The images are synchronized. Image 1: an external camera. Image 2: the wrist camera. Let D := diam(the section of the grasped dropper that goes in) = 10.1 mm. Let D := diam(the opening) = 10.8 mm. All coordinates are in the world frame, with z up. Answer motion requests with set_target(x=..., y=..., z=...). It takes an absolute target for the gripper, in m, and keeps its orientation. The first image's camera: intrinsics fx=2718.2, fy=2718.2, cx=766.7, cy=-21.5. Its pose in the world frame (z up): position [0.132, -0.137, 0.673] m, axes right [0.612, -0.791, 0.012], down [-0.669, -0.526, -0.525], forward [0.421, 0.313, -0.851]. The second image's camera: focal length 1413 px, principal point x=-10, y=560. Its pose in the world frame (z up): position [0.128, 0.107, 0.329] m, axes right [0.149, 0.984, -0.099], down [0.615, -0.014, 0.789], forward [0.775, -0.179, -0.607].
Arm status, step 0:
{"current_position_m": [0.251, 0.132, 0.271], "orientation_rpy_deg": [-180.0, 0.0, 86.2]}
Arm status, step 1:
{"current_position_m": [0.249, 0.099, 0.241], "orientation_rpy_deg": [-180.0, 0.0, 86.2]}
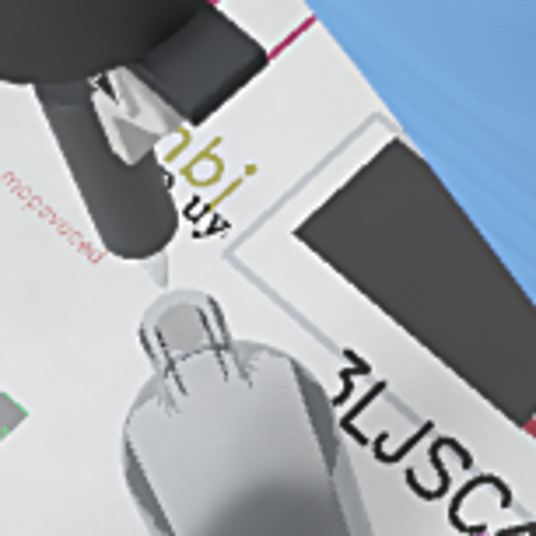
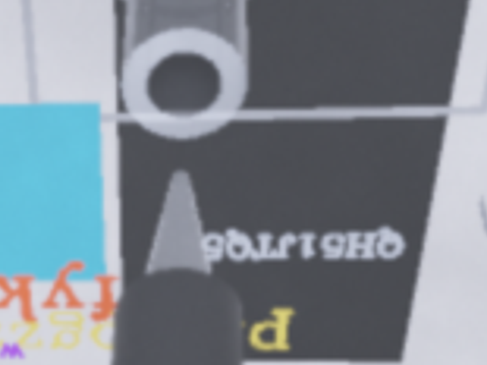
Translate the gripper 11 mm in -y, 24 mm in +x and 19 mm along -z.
set_target(x=0.273, y=0.088, z=0.222)
